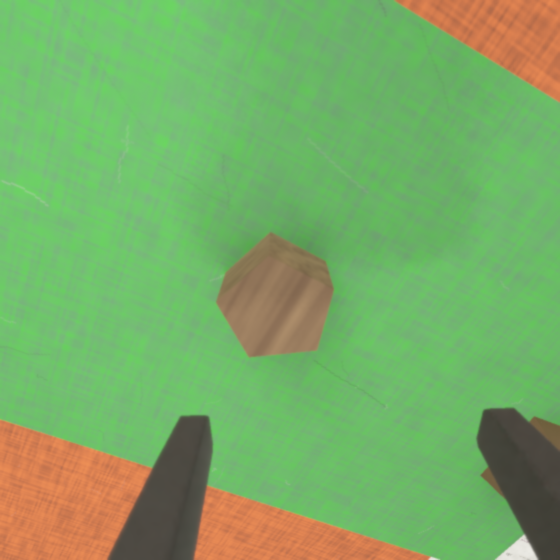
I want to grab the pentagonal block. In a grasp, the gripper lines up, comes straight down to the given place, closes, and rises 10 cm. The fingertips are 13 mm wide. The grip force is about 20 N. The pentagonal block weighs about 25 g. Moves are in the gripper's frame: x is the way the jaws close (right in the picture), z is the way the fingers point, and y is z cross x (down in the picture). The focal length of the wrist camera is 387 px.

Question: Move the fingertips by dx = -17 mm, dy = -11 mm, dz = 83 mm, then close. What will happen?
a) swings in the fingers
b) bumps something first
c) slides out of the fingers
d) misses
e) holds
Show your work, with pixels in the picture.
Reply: Open fingertips: [199, 266] and [354, 262]
Their height above the table: 9 mm
Way in: clear.
The fingers overlap it by 21 mm from their tips.
Width at the pads: 45 mm
Once gripped, the pads press on it about 5° from head-on.
Weight: about 25 g
Center of mass: [277, 296], 12 mm horizontally from the middle of where it's gripped
The pads can hold that.
Answer: e

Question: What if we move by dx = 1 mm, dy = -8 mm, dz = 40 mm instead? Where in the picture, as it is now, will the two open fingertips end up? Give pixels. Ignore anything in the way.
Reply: [229, 323] and [429, 318]
